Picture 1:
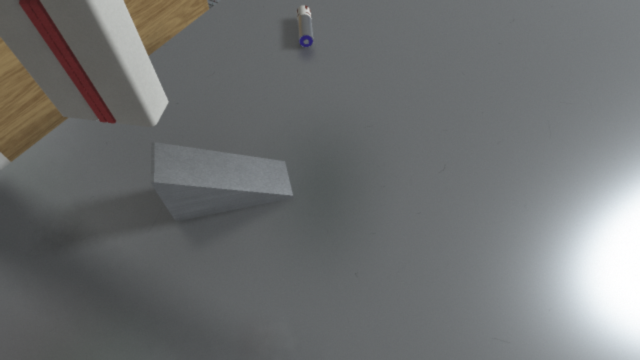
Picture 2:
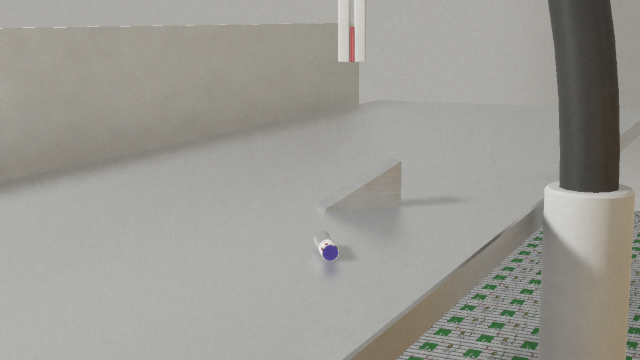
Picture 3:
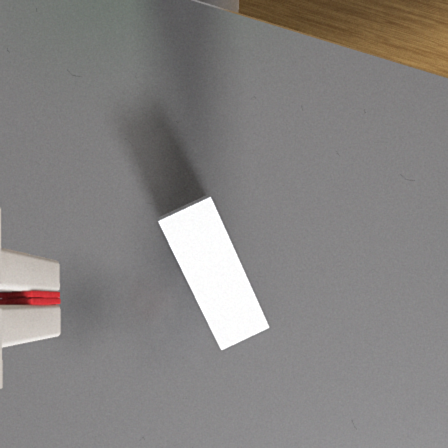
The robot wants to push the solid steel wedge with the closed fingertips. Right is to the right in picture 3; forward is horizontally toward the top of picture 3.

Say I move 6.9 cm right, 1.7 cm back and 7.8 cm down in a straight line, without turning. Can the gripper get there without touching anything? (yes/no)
yes
